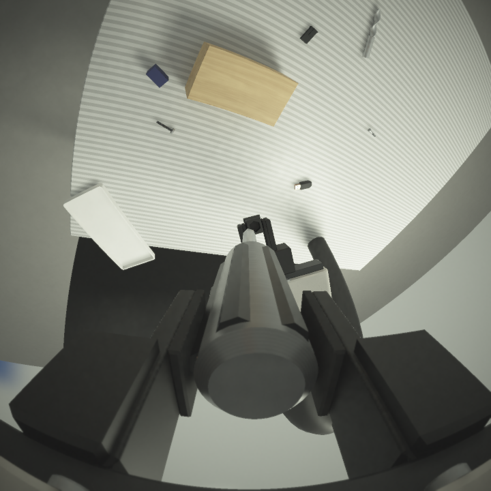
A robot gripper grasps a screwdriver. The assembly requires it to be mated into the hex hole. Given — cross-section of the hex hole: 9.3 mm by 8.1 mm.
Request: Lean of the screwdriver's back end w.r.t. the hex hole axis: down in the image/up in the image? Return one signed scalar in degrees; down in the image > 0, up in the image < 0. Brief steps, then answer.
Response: Tip at (249, 234)
50 mm back along its center line: (249, 250)
If it were straight, that would be at (254, 242)
The difference has a component of 7.9 px down in the image
At about 1.82 px/mm, that's 7.9 / 1.82 = 4.3 mm
Its back end leans asin(4.3 / 50) = 5° that way, so its tip points up in the image
=> 5

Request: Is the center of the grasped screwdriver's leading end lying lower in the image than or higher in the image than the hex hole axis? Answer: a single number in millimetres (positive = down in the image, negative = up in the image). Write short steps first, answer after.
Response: Tip at (249, 234), hex hole at (255, 226)
Gap along the axis ≈ 12.9 mm
Pushed straight in, it lands at (248, 232)
Its miss has a component of 6.3 px down in the image
Scale that way ≈ 1.27 px/mm
Offset = 6.3 / 1.27 = 5.0 mm
=> 5.0

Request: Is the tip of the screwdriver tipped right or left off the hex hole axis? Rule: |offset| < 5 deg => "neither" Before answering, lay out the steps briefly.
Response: Tip at (249, 234)
50 mm back along its center line: (249, 250)
If it were straight, that would be at (254, 242)
The difference has a component of 4.8 px left
At about 1.83 px/mm, that's 4.8 / 1.83 = 2.6 mm
Its back end leans asin(2.6 / 50) = 3° that way, so its tip points right
=> neither

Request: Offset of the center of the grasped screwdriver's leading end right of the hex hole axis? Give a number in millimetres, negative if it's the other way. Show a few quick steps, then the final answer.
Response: Tip at (249, 234), hex hole at (255, 226)
Gap along the axis ≈ 12.9 mm
Pushed straight in, it lands at (248, 232)
Its miss has a component of 6.9 px left
Scale that way ≈ 1.27 px/mm
Offset = 6.9 / 1.27 = 5.4 mm
=> -5.4
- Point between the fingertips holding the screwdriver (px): (253, 319)
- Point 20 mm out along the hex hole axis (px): (257, 228)
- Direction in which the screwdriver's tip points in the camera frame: [0.00, -0.22, 0.98]
